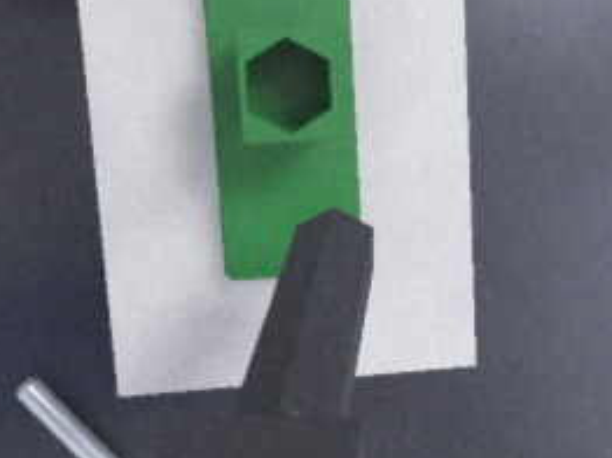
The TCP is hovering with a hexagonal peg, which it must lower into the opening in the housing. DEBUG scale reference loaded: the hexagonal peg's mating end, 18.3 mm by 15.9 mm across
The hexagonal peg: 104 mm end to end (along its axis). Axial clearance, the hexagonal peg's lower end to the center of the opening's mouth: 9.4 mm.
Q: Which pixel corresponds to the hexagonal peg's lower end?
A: (335, 246)

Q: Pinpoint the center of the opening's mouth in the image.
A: (288, 85)

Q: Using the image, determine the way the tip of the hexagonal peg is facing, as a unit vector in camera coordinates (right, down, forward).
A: [0.01, -0.47, 0.88]

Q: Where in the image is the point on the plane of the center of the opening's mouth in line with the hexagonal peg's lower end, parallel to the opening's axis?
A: (333, 238)

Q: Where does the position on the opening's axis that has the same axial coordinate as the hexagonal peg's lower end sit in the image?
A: (289, 86)

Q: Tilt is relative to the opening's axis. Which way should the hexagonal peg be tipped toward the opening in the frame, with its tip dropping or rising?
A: dropping

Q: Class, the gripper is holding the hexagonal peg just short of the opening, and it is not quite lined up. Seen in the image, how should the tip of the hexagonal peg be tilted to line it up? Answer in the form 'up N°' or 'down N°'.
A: down 18°

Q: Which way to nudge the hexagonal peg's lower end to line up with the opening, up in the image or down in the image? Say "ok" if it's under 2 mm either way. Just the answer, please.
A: up

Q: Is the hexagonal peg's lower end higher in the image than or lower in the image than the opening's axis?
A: lower

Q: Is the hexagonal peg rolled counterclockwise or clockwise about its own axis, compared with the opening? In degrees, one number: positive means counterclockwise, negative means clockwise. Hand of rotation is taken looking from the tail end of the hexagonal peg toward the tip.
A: -2

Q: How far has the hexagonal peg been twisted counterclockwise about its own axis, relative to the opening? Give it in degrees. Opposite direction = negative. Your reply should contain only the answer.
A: -2

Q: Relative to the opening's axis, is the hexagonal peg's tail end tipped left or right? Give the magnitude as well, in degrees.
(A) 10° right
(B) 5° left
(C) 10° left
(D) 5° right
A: C
